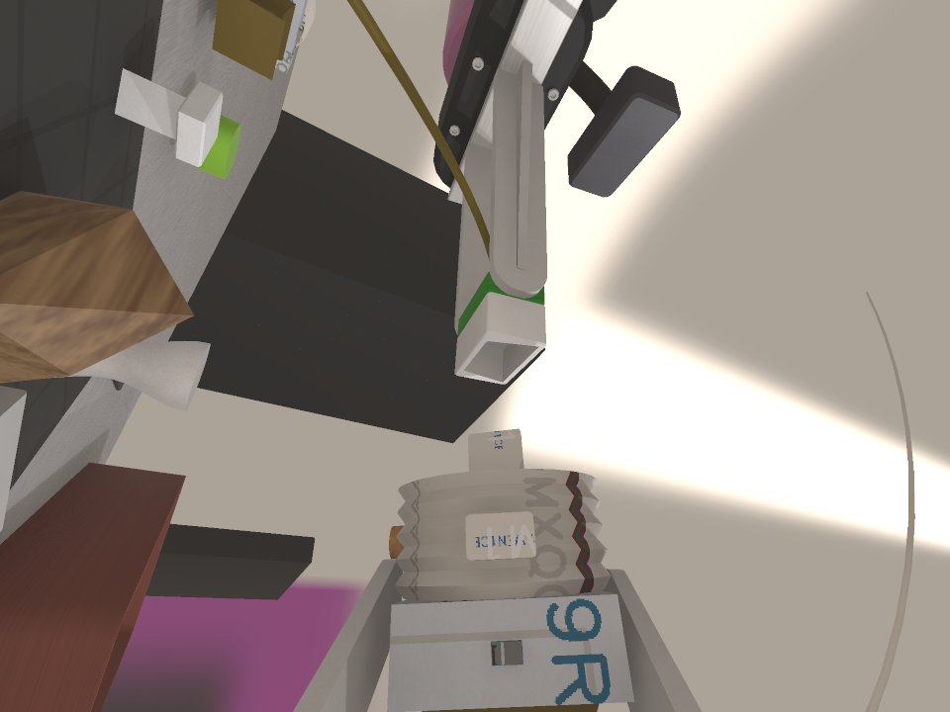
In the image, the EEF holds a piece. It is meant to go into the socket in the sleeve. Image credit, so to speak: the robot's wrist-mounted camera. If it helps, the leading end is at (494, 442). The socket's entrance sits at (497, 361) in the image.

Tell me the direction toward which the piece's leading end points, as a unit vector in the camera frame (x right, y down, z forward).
[-0.04, -0.89, 0.45]
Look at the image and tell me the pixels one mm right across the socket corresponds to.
3.0
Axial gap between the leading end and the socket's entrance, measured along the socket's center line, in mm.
27.3 mm
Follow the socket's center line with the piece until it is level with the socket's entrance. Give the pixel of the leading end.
(496, 361)
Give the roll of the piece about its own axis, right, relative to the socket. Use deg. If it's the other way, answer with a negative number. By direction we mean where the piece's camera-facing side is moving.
-23
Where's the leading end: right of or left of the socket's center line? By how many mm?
Left, 0.3 mm
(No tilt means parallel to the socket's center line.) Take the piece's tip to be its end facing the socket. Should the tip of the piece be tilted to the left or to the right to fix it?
The tip should be tilted to the right.
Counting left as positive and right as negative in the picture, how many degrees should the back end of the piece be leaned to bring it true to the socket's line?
5°
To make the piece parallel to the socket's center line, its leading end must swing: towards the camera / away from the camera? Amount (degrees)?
Away, 3°
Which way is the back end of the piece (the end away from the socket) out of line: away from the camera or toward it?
Away from the camera
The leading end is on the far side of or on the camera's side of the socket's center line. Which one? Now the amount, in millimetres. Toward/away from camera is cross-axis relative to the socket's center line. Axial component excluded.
Camera's side, 0.2 mm
